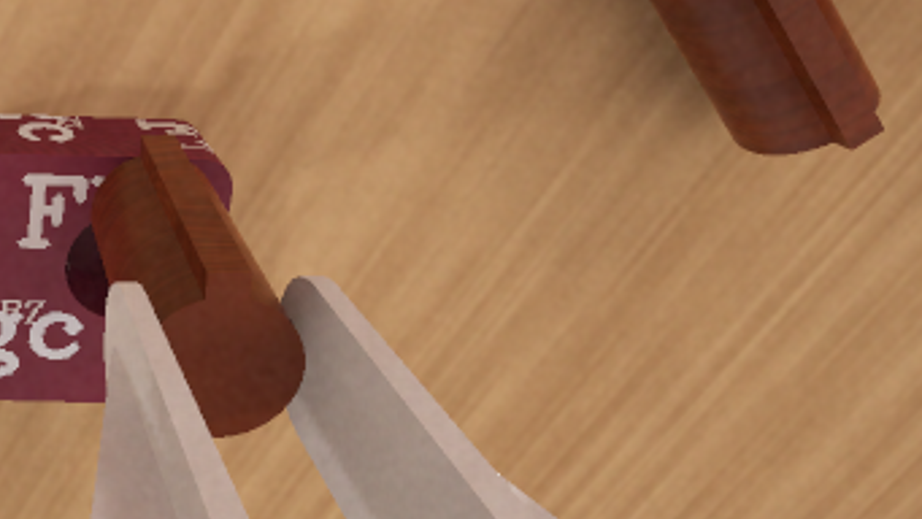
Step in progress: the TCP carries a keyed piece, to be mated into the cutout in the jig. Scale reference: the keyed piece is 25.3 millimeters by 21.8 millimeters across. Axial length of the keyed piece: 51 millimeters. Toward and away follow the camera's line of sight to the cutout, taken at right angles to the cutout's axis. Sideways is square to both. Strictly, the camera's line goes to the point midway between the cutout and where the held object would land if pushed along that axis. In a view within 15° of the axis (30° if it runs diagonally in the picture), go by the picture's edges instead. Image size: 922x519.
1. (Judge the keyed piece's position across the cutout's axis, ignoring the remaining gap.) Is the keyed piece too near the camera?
Yes

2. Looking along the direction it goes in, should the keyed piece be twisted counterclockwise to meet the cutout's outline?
No.

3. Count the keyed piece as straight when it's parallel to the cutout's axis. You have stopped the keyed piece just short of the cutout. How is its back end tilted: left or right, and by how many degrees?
Left, 2°

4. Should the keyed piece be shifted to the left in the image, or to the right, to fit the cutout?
It should be shifted to the left.

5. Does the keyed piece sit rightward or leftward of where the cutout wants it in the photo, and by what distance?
Rightward, 8.4 mm

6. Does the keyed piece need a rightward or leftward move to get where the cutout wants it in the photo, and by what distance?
Leftward, 8.4 mm
